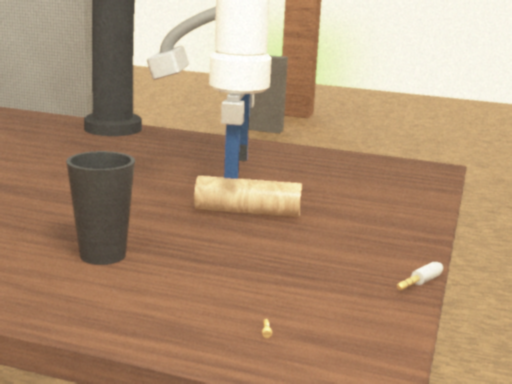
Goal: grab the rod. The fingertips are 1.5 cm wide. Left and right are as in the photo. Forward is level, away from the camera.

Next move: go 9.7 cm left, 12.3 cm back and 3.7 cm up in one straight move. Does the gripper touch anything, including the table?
Yes.
